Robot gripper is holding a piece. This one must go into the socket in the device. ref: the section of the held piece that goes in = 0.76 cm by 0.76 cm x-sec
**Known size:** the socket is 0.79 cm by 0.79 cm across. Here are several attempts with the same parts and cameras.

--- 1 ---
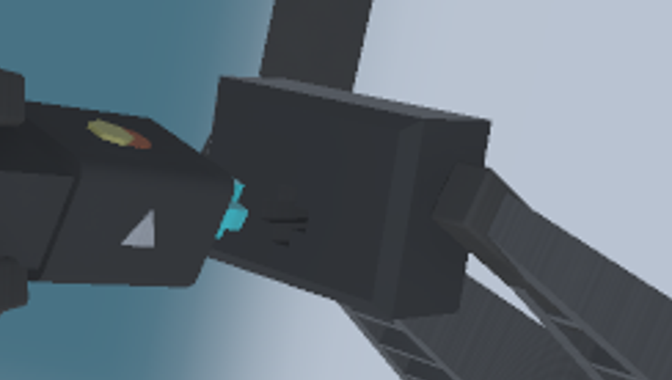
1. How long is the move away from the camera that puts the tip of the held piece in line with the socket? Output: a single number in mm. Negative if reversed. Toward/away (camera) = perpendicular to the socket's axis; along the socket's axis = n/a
-0.6
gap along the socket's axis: 10.4 mm

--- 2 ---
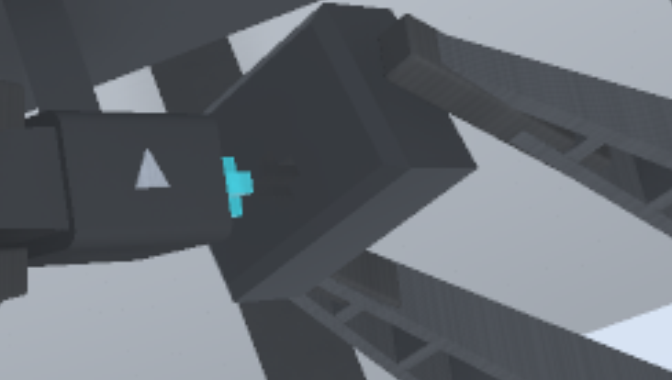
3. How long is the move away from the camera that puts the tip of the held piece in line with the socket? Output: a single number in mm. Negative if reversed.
+1.3
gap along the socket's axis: 9.9 mm

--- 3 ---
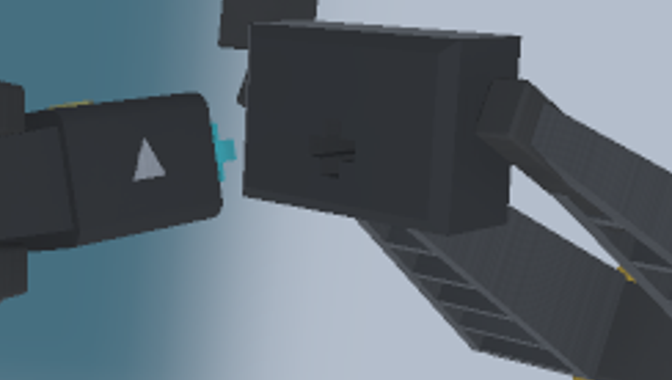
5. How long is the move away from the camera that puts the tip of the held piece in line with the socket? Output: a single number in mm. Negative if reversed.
-2.8
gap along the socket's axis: 20.5 mm

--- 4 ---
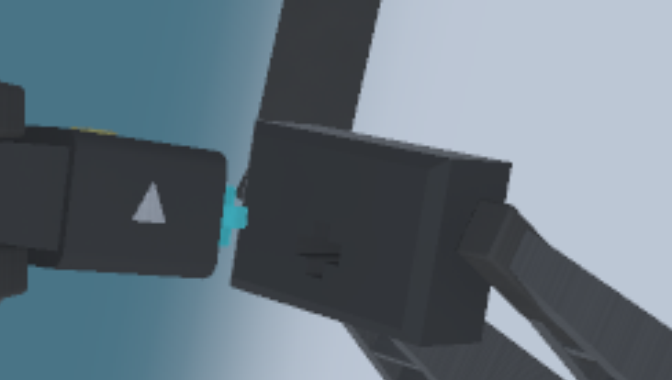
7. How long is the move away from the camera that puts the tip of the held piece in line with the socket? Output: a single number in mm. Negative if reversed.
+4.8
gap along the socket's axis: 24.1 mm

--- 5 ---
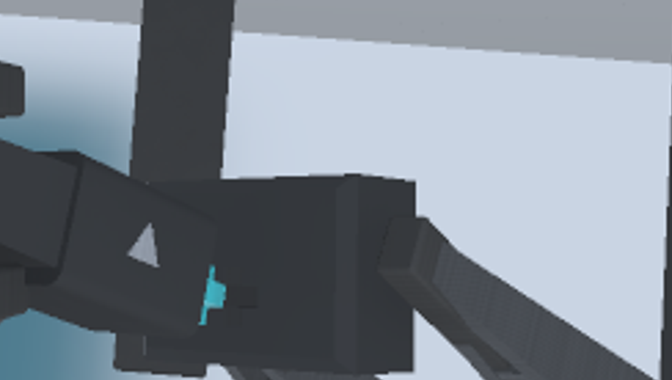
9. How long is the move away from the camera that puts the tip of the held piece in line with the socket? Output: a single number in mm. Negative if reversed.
+2.3
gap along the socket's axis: 9.8 mm

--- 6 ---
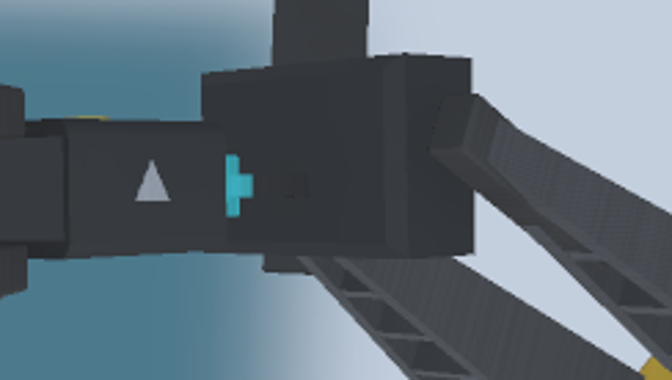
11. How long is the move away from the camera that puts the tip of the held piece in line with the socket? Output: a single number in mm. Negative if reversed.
0.0
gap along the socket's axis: 10.4 mm

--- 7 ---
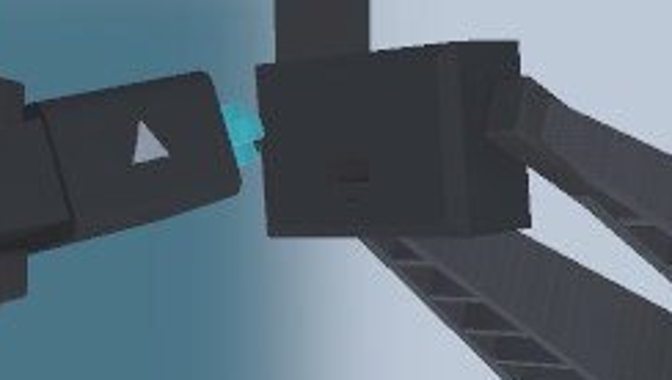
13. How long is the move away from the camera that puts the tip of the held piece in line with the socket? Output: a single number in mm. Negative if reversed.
+3.6
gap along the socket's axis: 23.4 mm

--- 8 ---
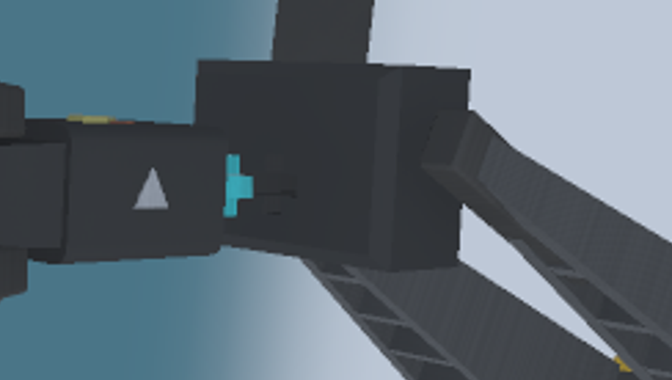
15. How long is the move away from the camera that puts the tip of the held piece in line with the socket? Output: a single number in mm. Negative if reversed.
0.0
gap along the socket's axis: 8.1 mm
